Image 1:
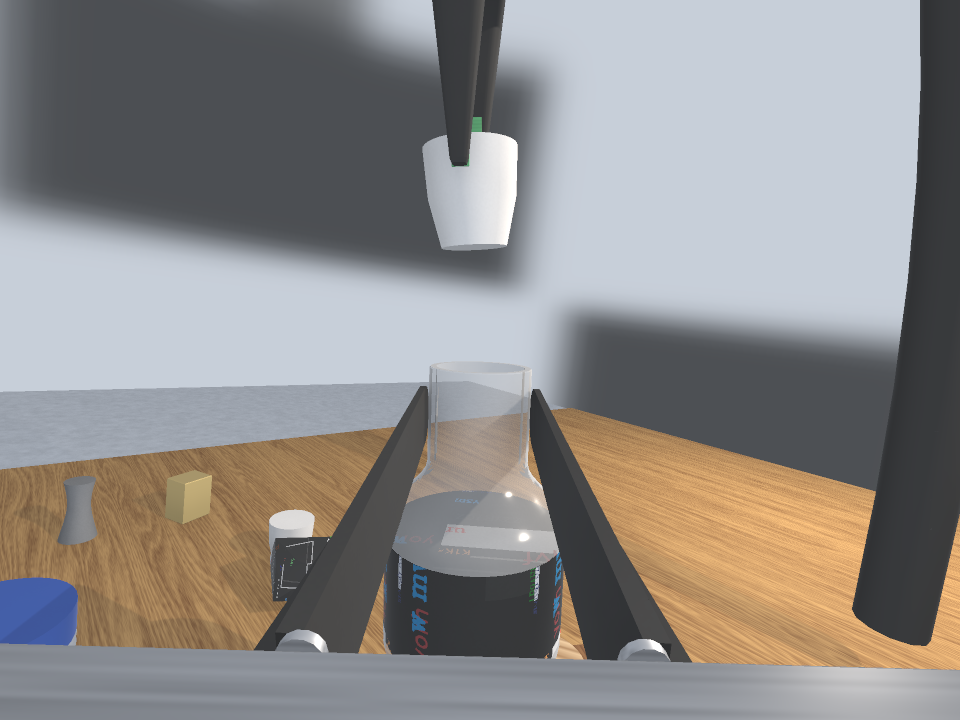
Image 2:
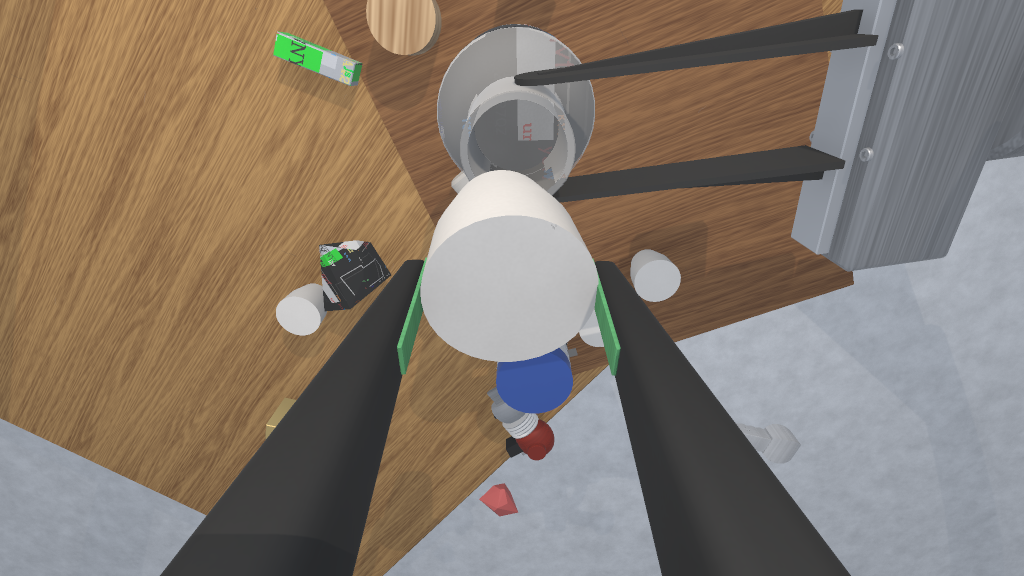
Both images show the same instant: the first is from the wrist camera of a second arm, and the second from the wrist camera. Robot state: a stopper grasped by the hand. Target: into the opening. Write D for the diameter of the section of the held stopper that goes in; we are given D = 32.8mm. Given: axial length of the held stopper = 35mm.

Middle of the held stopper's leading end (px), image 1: (474, 247)
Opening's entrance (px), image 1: (480, 366)
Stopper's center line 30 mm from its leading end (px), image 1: (470, 163)
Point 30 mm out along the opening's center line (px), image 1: (483, 286)
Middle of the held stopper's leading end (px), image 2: (501, 216)
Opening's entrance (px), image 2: (517, 152)
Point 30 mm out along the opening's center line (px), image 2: (518, 181)
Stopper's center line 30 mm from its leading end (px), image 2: (508, 281)
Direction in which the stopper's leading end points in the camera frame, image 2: [-0.07, -0.56, 0.82]
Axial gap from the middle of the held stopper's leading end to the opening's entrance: 44.9 mm
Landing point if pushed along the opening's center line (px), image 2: (503, 166)
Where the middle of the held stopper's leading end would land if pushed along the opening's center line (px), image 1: (470, 364)
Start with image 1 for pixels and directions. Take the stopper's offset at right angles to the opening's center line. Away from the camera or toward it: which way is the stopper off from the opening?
away
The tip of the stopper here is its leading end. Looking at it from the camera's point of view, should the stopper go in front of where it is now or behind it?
front
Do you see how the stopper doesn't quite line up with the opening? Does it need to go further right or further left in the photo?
It needs to go further right.
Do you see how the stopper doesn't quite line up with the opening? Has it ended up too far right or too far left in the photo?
It's ended up too far left.
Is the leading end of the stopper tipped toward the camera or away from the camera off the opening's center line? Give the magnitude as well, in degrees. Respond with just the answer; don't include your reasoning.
Away, 3 deg
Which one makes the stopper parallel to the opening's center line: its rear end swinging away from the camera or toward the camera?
Away
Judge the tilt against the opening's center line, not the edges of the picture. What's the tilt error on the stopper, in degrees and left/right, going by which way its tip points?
4° right
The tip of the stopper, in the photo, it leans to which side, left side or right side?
right
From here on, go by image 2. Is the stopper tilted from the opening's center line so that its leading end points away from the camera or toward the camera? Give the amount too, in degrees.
Toward, 4 deg
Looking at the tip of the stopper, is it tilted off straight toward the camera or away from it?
Toward
